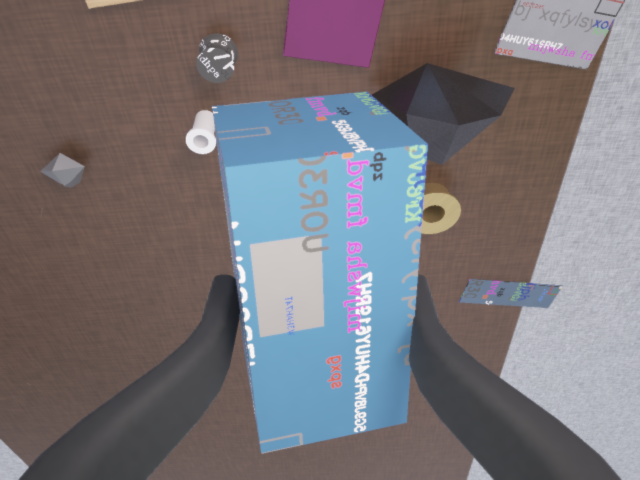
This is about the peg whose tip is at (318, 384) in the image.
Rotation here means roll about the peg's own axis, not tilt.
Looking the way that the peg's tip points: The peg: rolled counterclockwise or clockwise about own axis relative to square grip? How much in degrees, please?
counterclockwise, 13 degrees
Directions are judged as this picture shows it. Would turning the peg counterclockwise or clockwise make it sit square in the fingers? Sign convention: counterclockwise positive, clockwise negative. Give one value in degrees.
-13
